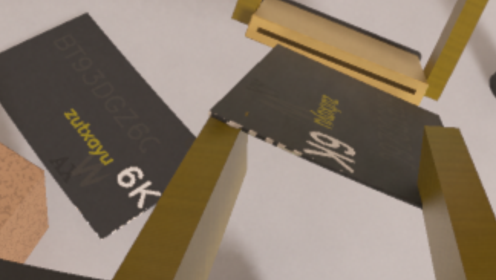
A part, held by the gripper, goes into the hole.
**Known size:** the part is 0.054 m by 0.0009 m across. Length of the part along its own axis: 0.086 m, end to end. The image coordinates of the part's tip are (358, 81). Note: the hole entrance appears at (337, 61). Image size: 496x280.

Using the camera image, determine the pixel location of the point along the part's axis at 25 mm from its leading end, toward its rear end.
(356, 99)
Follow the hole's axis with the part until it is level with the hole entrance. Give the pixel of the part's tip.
(358, 70)
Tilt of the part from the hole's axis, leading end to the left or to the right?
right
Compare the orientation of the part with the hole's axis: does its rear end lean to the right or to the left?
left
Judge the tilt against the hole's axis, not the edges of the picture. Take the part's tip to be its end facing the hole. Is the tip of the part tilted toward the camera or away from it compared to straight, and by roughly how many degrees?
Away from the camera, 6°
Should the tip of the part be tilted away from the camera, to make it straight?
No
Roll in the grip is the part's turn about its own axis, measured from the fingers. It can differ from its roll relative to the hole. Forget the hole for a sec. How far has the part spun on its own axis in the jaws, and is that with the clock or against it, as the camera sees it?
20 degrees with the clock
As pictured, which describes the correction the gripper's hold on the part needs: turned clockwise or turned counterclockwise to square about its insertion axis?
It needs to be turned counterclockwise.
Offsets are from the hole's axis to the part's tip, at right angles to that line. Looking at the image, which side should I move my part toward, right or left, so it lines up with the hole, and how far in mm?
Left, 6.9 mm
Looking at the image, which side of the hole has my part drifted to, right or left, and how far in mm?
Right, 6.9 mm
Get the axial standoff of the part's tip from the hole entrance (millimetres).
11.5
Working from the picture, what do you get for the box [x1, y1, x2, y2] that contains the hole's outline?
[257, 27, 415, 94]
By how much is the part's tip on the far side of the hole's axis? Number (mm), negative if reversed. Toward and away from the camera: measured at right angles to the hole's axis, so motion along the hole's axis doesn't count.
+2.7
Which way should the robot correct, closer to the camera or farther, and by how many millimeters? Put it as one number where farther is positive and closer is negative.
-2.7 mm
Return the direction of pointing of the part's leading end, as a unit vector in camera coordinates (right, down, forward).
[0.06, -0.08, 0.99]
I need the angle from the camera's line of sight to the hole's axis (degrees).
16
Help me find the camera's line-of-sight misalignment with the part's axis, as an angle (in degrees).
11
